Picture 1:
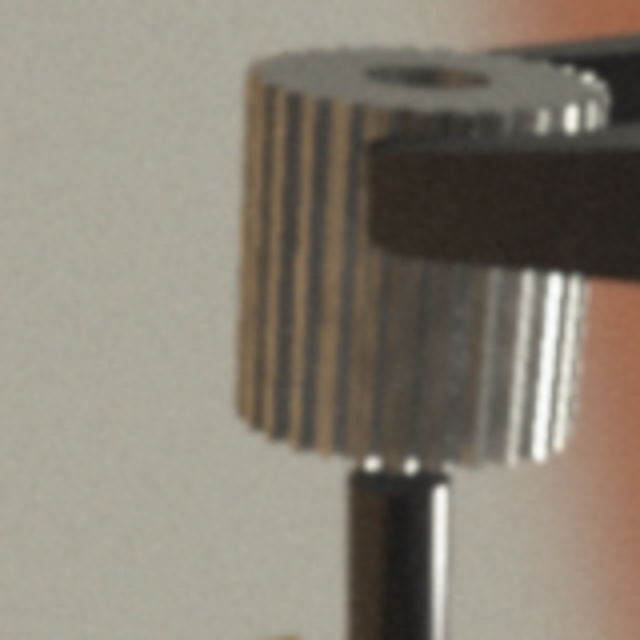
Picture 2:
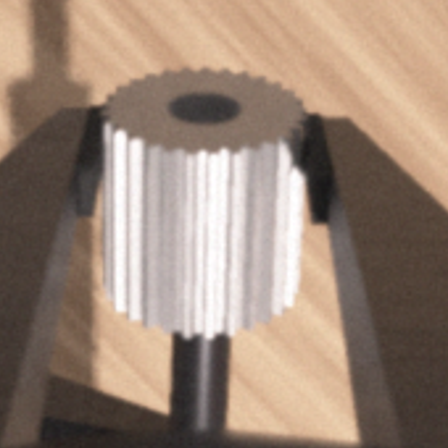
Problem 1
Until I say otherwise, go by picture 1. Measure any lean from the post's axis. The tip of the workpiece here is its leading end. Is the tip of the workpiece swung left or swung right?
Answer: It's swung left.

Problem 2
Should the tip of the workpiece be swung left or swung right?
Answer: It should be swung right.
